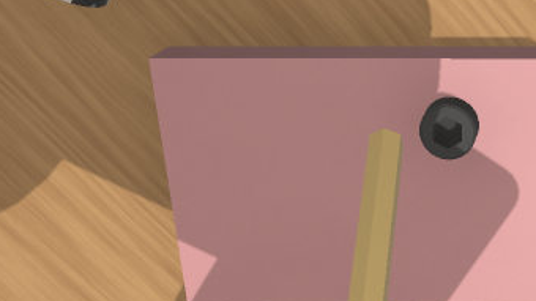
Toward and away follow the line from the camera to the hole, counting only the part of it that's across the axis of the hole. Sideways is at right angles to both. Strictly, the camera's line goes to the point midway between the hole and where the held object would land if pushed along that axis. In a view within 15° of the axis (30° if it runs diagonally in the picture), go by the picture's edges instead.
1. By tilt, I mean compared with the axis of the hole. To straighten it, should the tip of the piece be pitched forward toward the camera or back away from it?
The tip should be pitched back away from the camera.
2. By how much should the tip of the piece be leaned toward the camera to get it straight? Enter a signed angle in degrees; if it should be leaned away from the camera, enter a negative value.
-25°
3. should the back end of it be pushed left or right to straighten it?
left
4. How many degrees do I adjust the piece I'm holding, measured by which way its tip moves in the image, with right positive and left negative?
15°
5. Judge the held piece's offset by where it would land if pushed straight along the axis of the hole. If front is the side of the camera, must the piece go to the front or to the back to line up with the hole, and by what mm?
To the back, 4.1 mm.
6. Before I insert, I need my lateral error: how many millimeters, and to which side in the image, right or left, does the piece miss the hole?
7.0 mm, left
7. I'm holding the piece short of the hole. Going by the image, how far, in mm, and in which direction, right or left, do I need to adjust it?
7.0 mm, right
